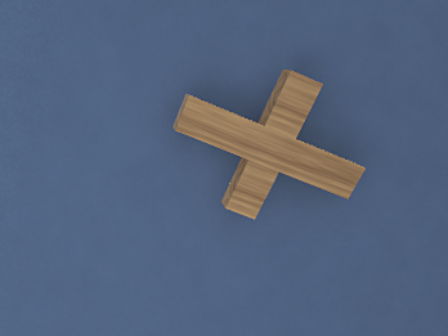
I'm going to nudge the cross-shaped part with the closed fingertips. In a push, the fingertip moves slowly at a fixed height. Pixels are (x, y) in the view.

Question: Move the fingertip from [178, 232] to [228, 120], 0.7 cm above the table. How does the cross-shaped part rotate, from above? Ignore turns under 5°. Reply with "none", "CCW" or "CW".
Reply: CW
